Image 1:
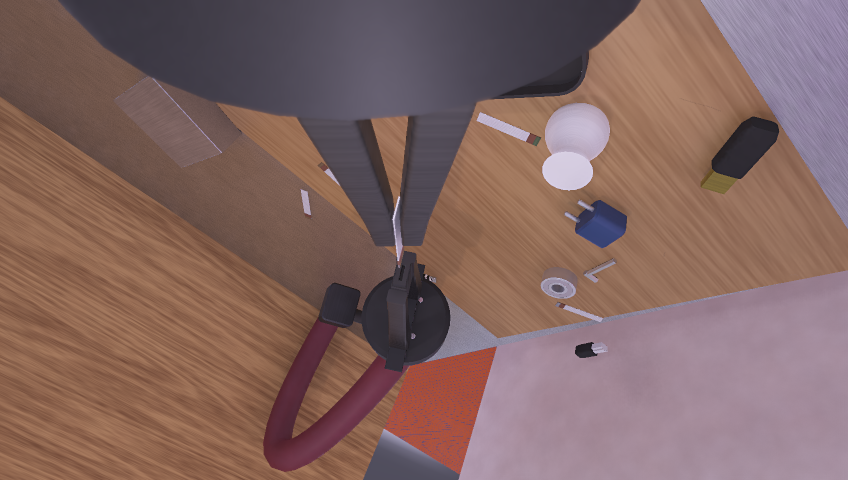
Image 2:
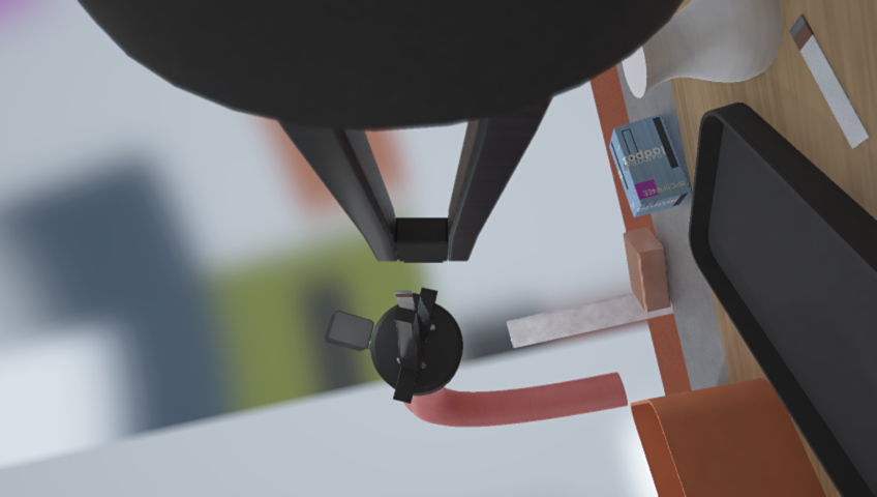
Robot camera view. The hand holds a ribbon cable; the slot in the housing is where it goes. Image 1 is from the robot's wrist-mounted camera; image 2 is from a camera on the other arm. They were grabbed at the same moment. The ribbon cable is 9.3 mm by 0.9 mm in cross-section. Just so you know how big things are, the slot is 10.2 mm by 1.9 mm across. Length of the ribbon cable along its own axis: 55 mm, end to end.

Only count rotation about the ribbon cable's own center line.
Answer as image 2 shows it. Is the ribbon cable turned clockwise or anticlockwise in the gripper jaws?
anticlockwise
